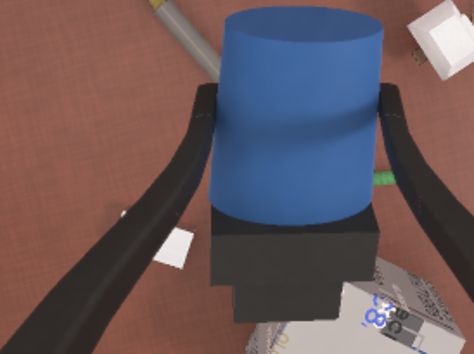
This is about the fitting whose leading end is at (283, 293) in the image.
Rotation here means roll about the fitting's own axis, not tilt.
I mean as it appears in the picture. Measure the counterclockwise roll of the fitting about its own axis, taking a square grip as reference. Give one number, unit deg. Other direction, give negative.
6
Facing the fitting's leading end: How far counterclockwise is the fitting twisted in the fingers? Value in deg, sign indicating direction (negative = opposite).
-6
